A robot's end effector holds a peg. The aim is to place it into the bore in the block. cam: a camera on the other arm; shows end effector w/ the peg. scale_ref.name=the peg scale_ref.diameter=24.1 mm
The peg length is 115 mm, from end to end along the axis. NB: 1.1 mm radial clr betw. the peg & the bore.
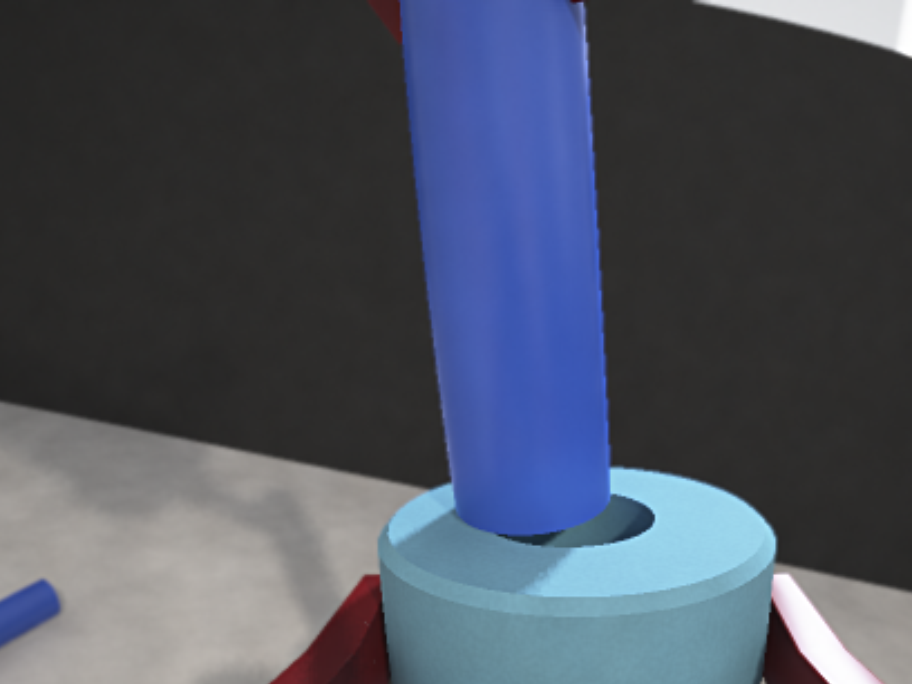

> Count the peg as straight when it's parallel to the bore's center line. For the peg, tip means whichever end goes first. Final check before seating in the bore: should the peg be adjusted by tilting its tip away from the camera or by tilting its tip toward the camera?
It should be adjusted by tilting its tip 8° toward the camera.
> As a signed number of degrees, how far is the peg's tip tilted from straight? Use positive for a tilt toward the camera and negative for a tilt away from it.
-8°
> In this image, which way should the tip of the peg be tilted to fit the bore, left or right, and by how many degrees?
Left, 4 degrees
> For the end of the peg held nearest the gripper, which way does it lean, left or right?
left
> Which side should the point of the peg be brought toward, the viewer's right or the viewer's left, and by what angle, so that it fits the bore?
The viewer's left, 4°
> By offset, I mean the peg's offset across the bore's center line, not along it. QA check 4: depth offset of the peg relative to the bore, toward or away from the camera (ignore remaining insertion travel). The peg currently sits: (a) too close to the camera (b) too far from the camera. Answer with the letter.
b
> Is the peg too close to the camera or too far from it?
Too far
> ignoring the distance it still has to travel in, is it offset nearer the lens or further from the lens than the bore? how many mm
further from the lens, 3 mm
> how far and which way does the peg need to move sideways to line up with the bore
5 mm right
